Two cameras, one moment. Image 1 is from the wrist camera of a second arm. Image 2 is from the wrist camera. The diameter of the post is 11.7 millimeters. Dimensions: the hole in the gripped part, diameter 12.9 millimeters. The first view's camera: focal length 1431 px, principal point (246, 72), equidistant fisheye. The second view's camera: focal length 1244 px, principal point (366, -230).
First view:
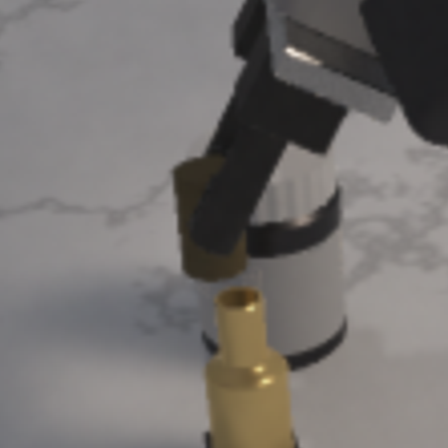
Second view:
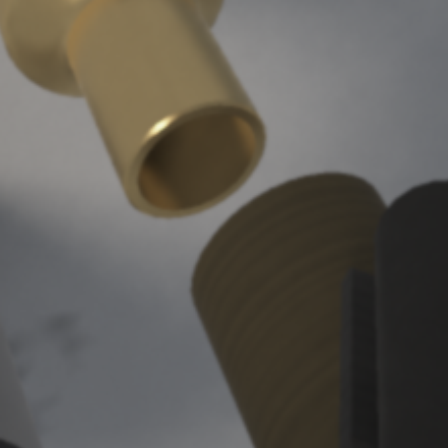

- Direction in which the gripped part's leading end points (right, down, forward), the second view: [-0.44, -0.47, 0.76]
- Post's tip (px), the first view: (238, 297)
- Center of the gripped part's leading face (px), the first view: (215, 267)
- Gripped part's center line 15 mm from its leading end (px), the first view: (209, 209)
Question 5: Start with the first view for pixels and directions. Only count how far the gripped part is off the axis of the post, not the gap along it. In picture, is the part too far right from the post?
No
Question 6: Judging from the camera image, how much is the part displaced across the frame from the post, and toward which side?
4.8 mm toward the left
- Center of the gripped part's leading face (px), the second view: (289, 249)
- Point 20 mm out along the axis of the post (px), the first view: (231, 222)
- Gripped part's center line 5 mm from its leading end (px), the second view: (316, 303)
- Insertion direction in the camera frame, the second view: [-0.45, -0.46, 0.76]
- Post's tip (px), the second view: (197, 162)
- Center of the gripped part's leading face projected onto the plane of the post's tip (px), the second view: (246, 170)
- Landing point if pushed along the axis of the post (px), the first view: (218, 297)
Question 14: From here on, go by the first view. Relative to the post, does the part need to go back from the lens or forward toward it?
Forward toward the lens, 0.9 mm.
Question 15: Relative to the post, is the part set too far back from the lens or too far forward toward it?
Too far back from the lens, 0.9 mm.
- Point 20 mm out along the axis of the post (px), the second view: (304, 378)
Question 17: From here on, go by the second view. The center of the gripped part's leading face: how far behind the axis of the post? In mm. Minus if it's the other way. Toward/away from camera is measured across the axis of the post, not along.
+3.8
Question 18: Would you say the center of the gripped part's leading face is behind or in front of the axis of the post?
Behind
